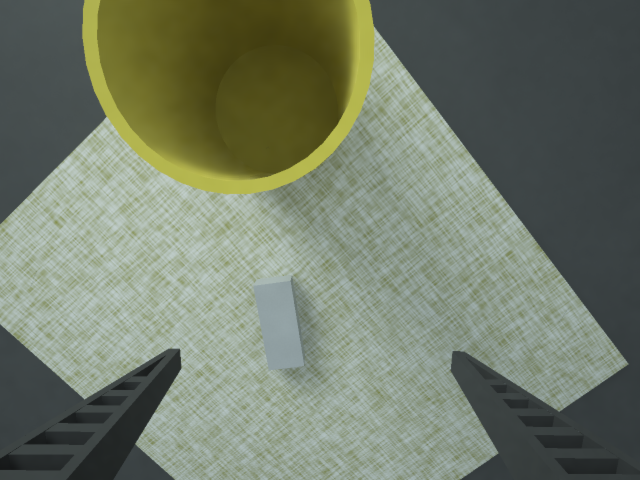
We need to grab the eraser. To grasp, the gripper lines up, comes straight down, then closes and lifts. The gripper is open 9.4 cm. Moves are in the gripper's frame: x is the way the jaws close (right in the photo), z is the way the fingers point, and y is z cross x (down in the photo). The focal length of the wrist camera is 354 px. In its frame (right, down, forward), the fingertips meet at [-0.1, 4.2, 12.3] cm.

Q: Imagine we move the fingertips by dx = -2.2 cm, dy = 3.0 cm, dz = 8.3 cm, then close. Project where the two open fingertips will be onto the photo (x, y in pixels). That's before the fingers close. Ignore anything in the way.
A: [199, 330] and [358, 332]

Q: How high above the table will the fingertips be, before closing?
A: 0.4 cm

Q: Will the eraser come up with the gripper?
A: Yes.
